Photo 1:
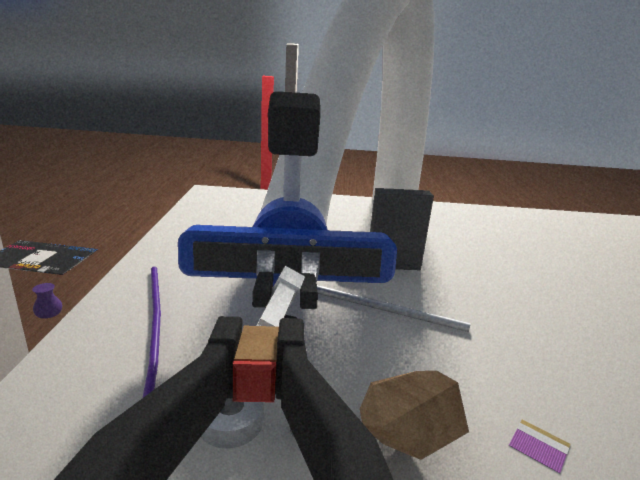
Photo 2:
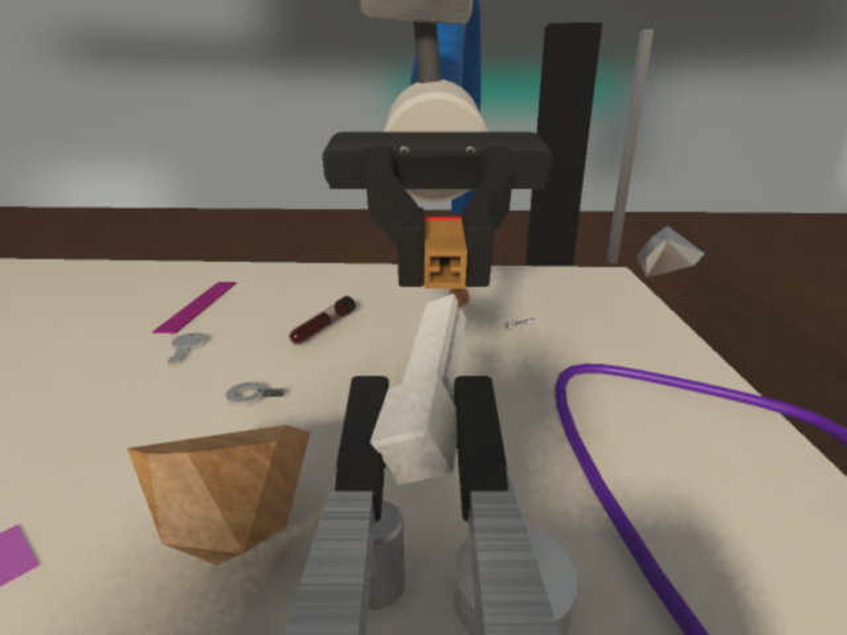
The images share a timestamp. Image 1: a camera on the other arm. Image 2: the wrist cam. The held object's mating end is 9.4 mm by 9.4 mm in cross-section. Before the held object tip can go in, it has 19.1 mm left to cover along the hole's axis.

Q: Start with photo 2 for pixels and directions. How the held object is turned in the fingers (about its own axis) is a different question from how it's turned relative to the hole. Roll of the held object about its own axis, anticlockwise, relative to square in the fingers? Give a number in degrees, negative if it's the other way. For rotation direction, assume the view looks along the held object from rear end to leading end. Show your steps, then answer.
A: Across its leading end, its midline runs from [433, 314] to [460, 305]
Square in the fingers, that would run from [431, 309] to [461, 311]
So it's rolled about 26° anticlockwise
So: 26
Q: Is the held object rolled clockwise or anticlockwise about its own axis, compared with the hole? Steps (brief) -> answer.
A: Across its leading end, its midline runs from [433, 314] to [460, 305]
Matched to the hole, that would run from [431, 309] to [461, 311]
So it's rolled about 26° anticlockwise
So: Anticlockwise
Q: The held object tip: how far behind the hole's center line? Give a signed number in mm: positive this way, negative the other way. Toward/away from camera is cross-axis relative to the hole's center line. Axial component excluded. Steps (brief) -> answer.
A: Photo 2: leading end at [446, 310], hole at [445, 270]
Photo 1: leading end at [265, 331], hole at [261, 342]
Let g be the gap along the axis, d the offset away from photo 2's camera, and s the offset to the right in photo 2
s ≈ -0.6 mm
In photo 2 it looks 12.7 mm out along the axis: 0.47 g + 0.88 d = 12.7
In photo 1 it looks 4.9 mm out along the axis: 0.45 g - 0.89 d - 0.04 s = 4.9
Solving: g = 19.2 mm, d = 4.2 mm
So: 4.2
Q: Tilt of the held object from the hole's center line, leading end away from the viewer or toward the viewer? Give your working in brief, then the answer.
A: If it were straight, the held object would be seen about 33° from end-on
It's seen about 30° from end-on
Its rear end leans 33 - 30 = 3° toward the viewer, so its leading end points away from the viewer
So: Away
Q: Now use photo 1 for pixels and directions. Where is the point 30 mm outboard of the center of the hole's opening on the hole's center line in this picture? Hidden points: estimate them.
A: [266, 313]
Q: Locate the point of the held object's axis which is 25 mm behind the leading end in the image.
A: [276, 308]
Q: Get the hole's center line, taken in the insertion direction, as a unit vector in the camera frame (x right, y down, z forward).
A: [0.05, 0.23, -0.97]
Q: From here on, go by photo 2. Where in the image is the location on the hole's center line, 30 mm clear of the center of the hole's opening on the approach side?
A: [449, 318]
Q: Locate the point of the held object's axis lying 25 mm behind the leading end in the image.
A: [436, 354]
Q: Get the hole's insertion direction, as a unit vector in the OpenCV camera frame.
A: [0.00, -0.55, 0.83]
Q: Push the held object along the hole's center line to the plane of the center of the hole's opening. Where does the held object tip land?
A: [444, 280]
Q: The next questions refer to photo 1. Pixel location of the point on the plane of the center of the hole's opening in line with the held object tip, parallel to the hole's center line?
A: [261, 351]
